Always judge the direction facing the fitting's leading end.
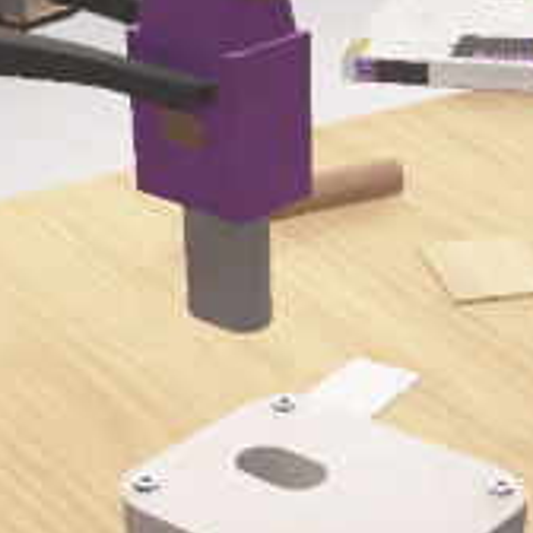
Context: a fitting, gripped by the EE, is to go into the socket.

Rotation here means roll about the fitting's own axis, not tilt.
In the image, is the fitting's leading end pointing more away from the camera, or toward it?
Away
